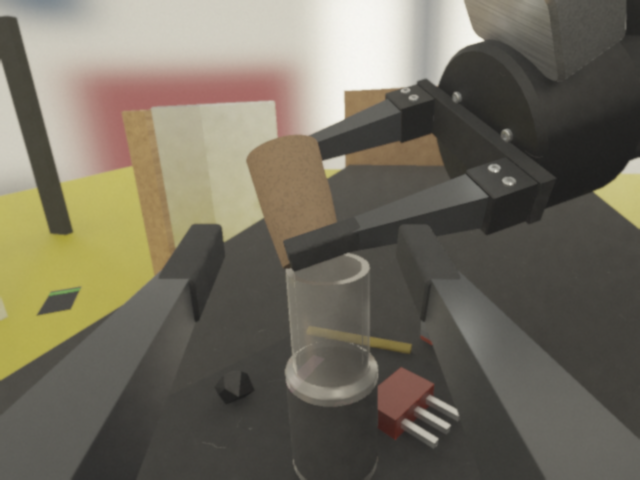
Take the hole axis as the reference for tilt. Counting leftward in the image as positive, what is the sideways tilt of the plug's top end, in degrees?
14°
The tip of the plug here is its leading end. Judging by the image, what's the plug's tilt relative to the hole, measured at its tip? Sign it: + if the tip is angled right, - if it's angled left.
14°
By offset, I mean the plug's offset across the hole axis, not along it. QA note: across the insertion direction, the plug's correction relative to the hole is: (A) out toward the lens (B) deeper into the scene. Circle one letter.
B
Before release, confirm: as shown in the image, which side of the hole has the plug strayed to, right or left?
Left
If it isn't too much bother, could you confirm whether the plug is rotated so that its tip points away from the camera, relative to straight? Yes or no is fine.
No
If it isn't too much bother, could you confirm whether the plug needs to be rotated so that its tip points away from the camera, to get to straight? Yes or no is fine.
Yes
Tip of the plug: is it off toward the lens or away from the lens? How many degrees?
Toward the lens, 30°
